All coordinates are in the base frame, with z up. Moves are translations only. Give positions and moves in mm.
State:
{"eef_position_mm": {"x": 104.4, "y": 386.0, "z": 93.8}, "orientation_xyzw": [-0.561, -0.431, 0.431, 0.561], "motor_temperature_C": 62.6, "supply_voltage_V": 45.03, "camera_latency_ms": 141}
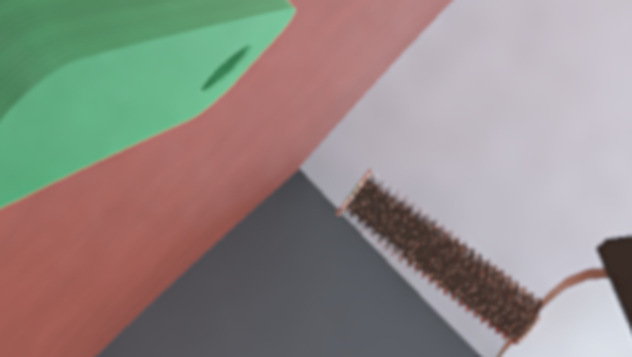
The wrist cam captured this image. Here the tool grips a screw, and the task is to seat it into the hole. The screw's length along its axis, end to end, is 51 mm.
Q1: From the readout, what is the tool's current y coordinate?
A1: 386.0 mm
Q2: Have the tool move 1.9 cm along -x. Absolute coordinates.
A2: {"x": 85.4, "y": 386.0, "z": 93.8}
